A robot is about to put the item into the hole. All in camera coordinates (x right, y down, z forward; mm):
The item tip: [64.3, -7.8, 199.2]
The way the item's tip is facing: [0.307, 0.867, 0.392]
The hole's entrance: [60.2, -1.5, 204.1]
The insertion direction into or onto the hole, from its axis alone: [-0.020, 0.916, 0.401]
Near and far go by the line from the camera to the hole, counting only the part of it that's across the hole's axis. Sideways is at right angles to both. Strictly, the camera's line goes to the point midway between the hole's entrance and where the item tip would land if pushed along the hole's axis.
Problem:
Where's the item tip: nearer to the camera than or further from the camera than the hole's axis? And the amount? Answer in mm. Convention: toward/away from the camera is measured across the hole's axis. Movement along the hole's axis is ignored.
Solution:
Nearer, 0.5 mm
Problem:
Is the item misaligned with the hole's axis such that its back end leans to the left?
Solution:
Yes
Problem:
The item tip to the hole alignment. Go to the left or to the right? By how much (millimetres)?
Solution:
Left, 4.4 mm
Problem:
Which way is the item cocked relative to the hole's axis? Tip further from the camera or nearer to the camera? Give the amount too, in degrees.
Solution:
Further, 7°
